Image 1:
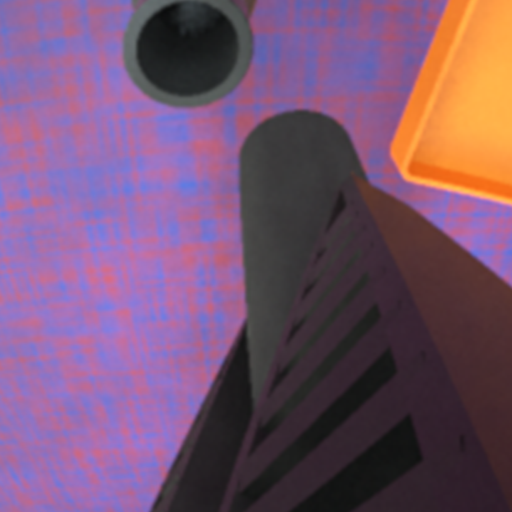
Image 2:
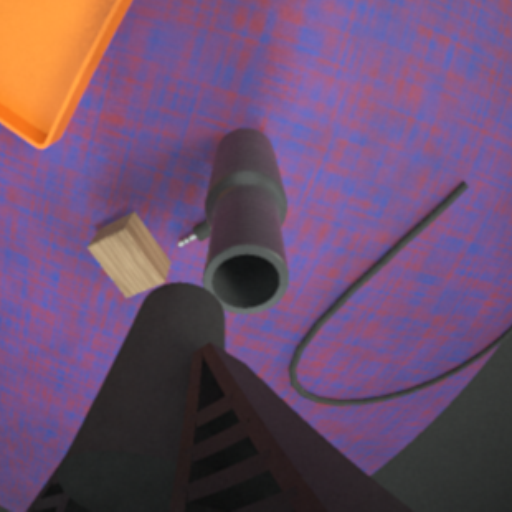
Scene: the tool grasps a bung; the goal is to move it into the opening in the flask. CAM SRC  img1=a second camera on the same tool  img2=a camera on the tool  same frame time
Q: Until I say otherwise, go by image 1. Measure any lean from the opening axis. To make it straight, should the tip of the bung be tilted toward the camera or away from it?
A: The tip should be tilted 7° away from the camera.
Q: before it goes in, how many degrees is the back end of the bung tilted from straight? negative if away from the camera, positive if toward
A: -7°
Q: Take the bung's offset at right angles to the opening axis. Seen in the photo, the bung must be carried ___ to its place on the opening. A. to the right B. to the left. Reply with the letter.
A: B
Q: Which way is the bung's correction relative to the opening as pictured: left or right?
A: Left
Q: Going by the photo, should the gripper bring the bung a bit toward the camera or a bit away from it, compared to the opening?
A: A bit toward the camera, 9.2 mm.
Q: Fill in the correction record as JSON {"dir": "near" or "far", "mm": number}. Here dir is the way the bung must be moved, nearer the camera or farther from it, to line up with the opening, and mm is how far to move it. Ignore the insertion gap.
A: {"dir": "near", "mm": 9.2}
